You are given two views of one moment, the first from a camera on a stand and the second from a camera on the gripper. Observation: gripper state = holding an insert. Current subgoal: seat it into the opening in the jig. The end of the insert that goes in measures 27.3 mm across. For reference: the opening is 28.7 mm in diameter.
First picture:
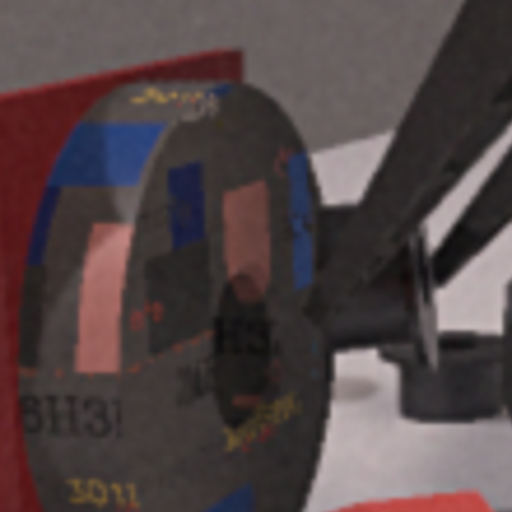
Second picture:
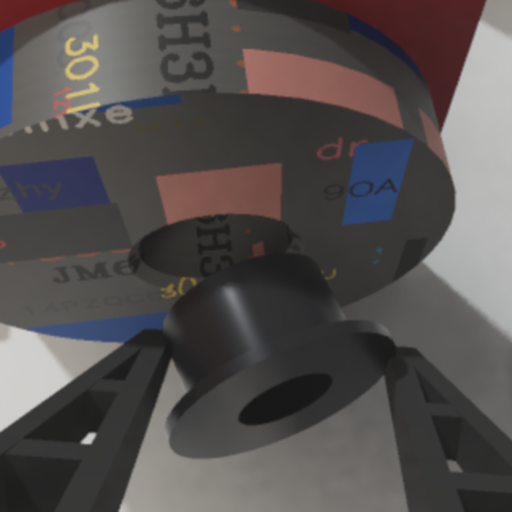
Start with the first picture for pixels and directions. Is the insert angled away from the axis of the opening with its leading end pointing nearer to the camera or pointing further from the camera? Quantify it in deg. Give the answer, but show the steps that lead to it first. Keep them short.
If it were straight, the insert would be seen about 68° from end-on
It's seen about 82° from end-on
Its tail end leans 82 - 68 = 14° further from the camera, so its leading end points nearer to the camera
Answer: 14° nearer
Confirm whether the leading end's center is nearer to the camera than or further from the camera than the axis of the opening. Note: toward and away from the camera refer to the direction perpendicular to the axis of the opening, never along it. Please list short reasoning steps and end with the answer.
The first picture: leading end at [329, 279], opening at [248, 350]
The second picture: leading end at [243, 304], opening at [217, 256]
Let g be the gap along the axis, d the offset away from the first picture's camera, and s the offset downward in the first picture
s ≈ -13.6 mm
In the first picture it looks 14.1 mm out along the axis: 0.91 g + 0.41 d + 0.01 s = 14.1
In the second picture it looks 3.4 mm across the axis (right is positive): 0.98 d - 0.19 s = 3.4
Solving: g = 15.3 mm, d = 0.8 mm
Answer: further
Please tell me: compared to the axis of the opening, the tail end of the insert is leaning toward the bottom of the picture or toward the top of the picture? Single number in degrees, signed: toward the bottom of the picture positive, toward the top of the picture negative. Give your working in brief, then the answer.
Leading end at [329, 279]
10 mm back along its center line: [383, 273]
If it were straight, that would be at [380, 281]
The difference has a component of 8.2 px toward the top of the picture
At about 5.49 px/mm, that's 8.2 / 5.49 = 1.5 mm
Its tail end leans asin(1.5 / 10) = 9° that way, so its leading end points toward the bottom of the picture
Answer: -9
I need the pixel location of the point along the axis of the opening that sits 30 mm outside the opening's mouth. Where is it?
[400, 357]
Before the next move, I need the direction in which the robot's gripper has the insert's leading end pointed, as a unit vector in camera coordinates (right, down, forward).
[-0.99, 0.11, 0.07]
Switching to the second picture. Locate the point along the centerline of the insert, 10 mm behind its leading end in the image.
[267, 357]
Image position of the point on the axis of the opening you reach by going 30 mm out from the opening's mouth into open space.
[234, 417]
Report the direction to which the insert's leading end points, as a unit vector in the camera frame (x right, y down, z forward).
[-0.38, -0.78, 0.50]
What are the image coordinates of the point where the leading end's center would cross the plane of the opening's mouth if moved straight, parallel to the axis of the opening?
[233, 221]
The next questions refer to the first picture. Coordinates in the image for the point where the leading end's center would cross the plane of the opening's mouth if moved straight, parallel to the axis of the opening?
[253, 277]
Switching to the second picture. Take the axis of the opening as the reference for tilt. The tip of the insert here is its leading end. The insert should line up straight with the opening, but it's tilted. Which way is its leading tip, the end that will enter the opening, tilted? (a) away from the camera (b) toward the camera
a
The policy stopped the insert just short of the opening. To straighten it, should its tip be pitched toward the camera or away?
Its tip should be pitched toward the camera.
